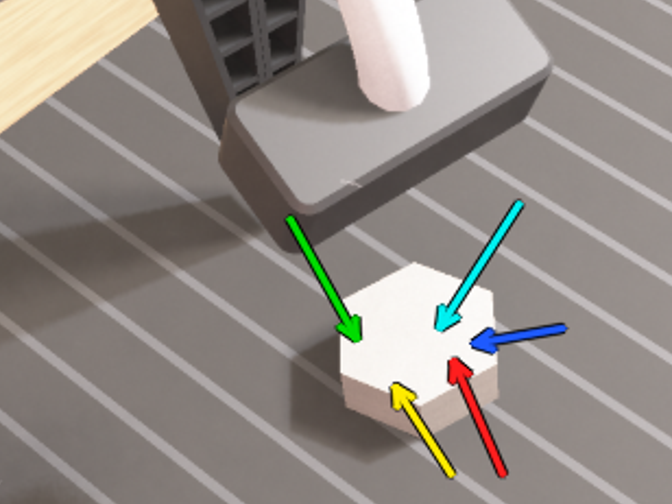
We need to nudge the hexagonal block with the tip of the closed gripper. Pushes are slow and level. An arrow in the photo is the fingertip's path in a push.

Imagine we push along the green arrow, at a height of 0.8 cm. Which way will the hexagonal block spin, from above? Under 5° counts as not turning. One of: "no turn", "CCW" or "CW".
CCW

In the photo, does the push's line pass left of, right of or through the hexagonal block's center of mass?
Left of it

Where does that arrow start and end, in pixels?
From (290, 218) to (356, 338)
